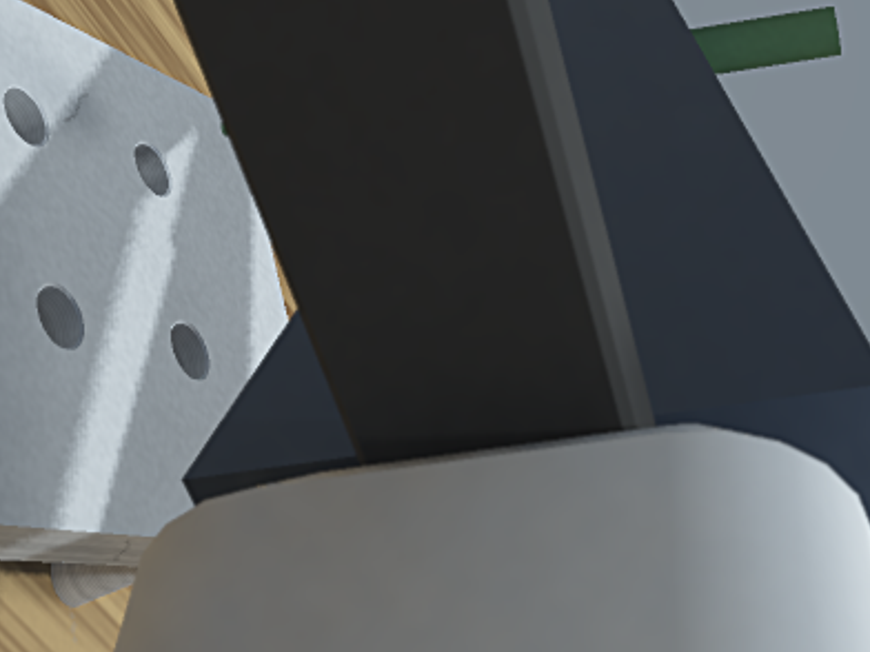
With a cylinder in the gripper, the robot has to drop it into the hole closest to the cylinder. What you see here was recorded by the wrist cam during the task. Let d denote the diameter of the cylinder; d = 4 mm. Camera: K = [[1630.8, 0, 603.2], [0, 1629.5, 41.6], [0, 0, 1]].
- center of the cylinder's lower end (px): x=223, y=128
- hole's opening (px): x=153, y=168
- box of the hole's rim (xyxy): [136, 143, 170, 194]
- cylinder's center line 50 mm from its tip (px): x=811, y=34
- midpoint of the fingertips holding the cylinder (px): x=603, y=32
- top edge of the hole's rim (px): x=141, y=143
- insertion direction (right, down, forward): [-0.89, 0.41, 0.20]
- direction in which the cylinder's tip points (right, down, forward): [-0.98, 0.16, 0.11]
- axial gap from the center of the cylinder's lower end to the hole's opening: 7 mm
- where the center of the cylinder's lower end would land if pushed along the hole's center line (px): x=156, y=159
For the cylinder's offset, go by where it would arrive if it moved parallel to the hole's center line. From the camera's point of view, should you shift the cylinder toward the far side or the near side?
The near side
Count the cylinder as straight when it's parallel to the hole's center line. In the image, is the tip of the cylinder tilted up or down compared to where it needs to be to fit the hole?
up
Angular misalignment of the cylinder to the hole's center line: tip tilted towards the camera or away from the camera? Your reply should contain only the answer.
towards
